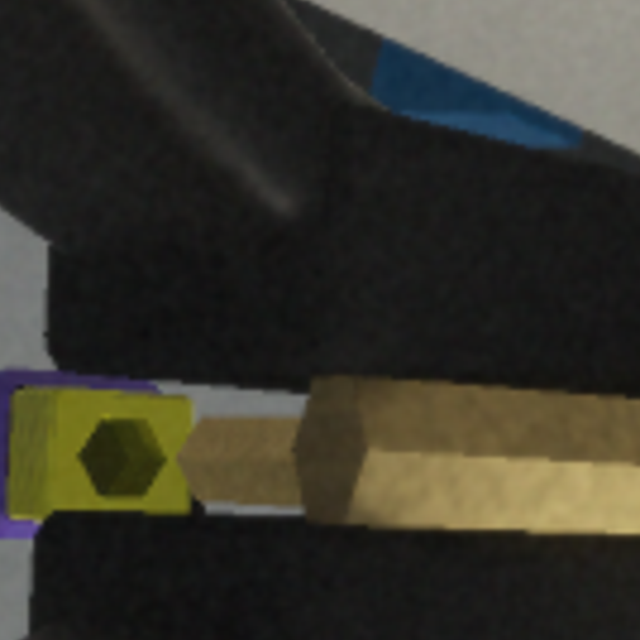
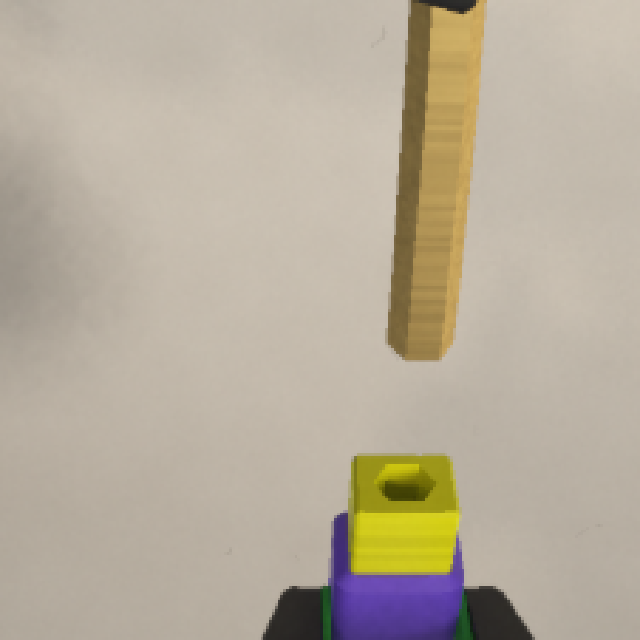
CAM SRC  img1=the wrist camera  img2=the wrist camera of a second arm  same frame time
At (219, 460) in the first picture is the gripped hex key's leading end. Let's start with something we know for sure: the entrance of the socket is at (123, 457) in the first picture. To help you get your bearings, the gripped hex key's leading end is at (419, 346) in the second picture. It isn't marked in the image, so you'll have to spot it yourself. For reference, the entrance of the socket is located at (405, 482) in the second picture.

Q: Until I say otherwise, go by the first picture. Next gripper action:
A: It's lined up and straight, so guide it straight in.
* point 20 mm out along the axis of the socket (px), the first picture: (240, 460)
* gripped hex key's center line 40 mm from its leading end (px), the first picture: (553, 468)
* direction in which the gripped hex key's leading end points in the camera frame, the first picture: [-0.64, -0.01, 0.77]
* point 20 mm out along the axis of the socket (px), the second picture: (422, 316)
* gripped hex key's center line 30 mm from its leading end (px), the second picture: (445, 33)
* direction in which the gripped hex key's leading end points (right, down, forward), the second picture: [-0.01, 0.94, 0.34]
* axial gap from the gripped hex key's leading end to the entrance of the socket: 16.7 mm
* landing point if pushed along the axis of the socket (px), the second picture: (405, 482)
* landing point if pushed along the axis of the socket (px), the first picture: (123, 457)
